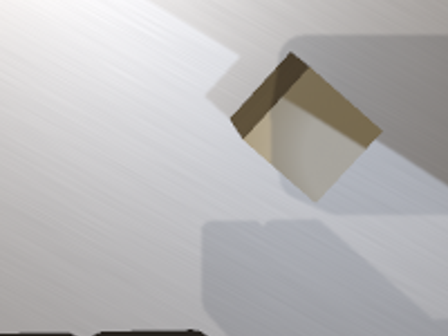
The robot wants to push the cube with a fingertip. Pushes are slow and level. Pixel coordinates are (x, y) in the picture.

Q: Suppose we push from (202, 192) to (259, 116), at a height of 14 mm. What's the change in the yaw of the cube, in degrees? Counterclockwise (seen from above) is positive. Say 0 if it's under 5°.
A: -48
